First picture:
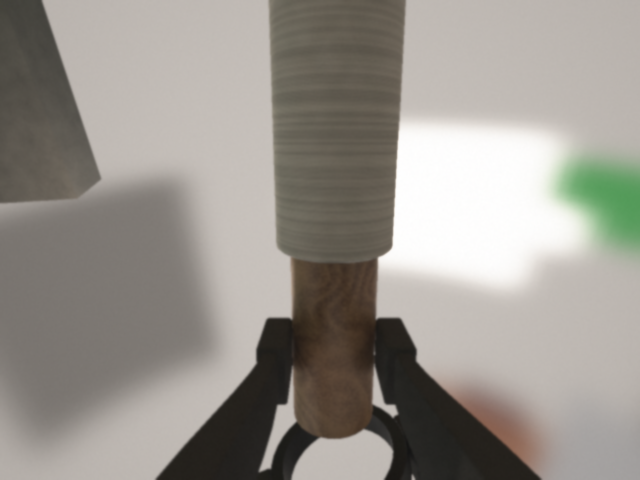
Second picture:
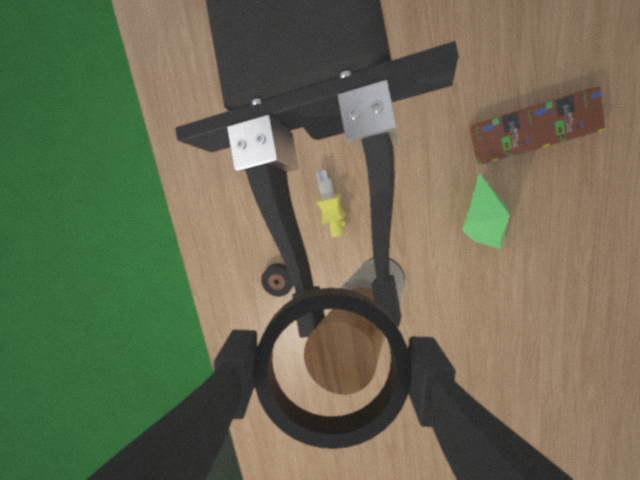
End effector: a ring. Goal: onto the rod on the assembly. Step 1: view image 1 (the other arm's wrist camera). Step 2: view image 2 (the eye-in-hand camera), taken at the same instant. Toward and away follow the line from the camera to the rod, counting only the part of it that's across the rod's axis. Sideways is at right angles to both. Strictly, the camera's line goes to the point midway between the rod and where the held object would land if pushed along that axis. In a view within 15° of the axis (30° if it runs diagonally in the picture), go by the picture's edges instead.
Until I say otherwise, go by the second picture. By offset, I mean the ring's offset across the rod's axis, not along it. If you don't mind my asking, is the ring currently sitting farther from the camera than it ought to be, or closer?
closer
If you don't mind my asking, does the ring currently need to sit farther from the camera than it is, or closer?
farther
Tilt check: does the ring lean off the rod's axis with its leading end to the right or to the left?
Left
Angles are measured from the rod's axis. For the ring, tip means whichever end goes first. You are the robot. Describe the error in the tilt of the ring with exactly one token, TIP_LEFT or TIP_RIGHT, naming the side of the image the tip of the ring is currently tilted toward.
TIP_LEFT
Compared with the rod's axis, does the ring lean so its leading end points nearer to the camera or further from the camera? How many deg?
Further, 7.5 degrees
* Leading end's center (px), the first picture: (336, 451)
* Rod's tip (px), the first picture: (332, 408)
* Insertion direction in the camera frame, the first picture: [0.00, -0.97, -0.25]
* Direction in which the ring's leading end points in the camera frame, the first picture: [-0.25, -0.93, -0.28]
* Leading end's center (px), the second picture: (331, 359)
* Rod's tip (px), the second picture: (339, 358)
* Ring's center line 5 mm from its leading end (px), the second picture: (331, 366)
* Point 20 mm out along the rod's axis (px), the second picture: (323, 388)
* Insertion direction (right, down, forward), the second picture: [0.26, -0.07, 0.96]
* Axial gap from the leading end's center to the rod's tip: 11.7 mm
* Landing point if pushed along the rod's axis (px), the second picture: (340, 344)
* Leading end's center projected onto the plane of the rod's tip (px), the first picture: (337, 419)
